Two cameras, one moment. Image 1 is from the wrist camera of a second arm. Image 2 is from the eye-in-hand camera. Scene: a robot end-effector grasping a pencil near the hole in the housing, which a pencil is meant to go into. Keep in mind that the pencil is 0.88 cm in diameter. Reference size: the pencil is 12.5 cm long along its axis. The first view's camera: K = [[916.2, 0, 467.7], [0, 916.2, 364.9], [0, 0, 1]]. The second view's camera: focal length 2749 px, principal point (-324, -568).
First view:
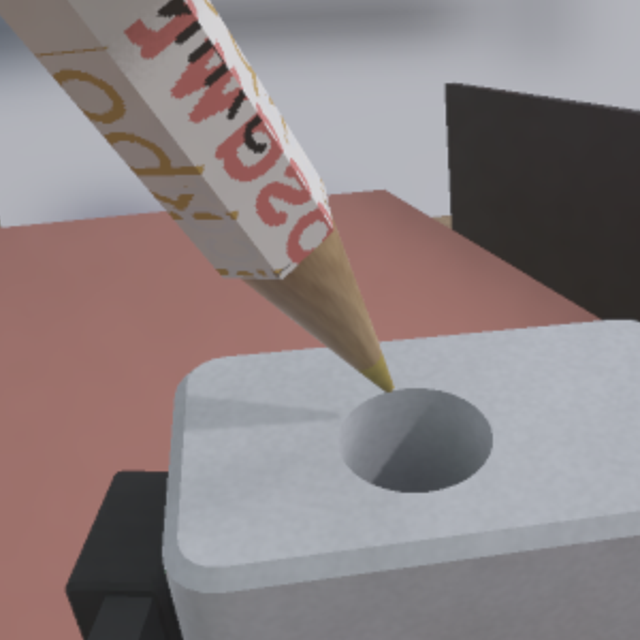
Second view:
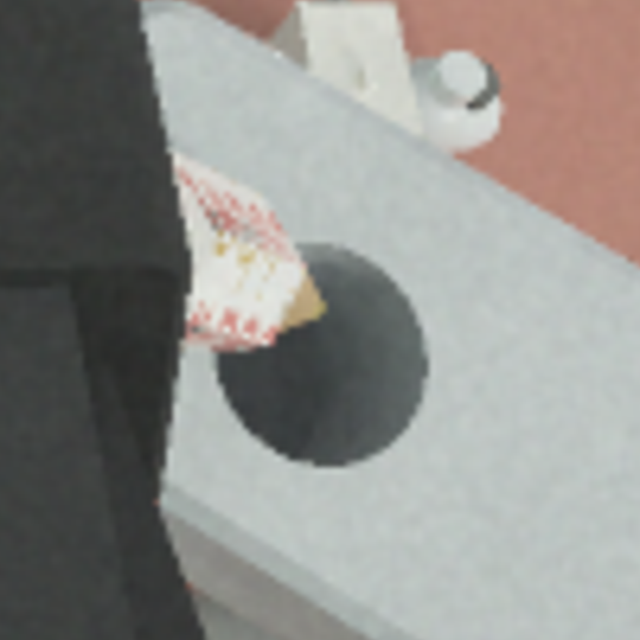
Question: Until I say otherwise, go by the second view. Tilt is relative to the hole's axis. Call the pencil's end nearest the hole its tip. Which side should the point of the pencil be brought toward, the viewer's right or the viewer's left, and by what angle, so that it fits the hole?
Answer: The viewer's left, 26°

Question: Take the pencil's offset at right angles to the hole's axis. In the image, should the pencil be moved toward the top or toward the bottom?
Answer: Bottom

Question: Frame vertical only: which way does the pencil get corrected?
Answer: Toward the bottom

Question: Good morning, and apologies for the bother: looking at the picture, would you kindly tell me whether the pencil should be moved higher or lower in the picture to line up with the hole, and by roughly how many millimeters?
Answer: Lower, by 2.2 mm

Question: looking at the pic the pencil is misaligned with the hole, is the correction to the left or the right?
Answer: to the right

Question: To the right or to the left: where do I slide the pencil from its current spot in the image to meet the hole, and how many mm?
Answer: To the right, 0.9 mm
